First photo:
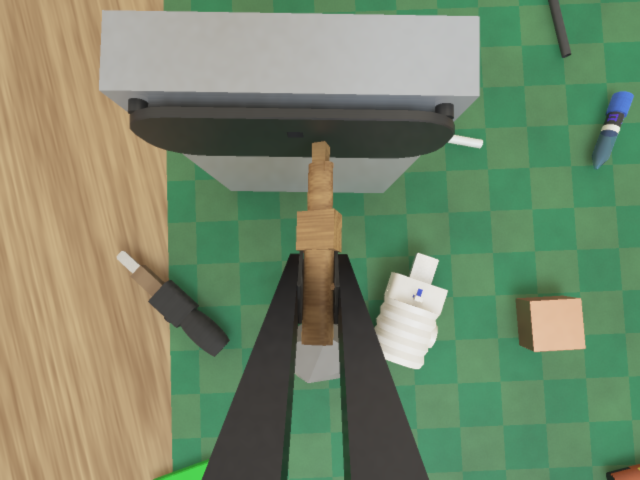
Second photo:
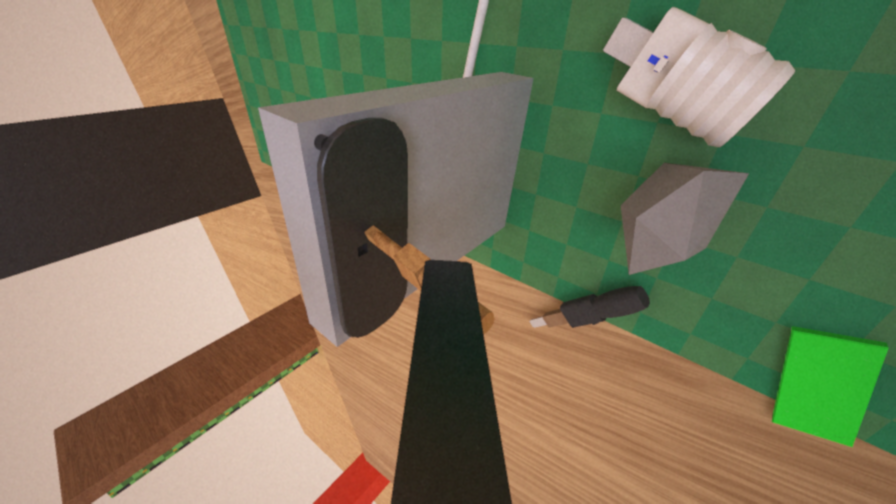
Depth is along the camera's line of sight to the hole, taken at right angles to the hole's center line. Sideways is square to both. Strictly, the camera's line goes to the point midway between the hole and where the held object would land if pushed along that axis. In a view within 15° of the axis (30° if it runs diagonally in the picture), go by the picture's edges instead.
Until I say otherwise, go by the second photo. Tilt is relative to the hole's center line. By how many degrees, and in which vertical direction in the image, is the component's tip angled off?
6° up
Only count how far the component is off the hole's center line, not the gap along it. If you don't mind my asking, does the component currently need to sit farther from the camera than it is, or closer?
farther
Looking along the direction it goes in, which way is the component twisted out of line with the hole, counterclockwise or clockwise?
It's twisted 21° counterclockwise out of line.
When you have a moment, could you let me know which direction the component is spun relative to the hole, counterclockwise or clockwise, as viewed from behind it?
Counterclockwise
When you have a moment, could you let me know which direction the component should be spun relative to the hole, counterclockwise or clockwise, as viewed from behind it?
Clockwise
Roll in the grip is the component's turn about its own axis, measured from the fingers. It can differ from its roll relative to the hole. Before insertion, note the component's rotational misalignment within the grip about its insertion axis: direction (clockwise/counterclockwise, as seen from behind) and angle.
Counterclockwise, 21°
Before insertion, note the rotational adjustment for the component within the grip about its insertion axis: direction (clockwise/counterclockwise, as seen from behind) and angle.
Clockwise, 21°
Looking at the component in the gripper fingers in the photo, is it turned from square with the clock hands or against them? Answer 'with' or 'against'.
against
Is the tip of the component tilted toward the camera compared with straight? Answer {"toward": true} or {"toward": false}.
{"toward": false}
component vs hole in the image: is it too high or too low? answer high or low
high
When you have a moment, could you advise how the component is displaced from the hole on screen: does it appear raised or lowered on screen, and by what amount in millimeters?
Raised, 7.2 mm
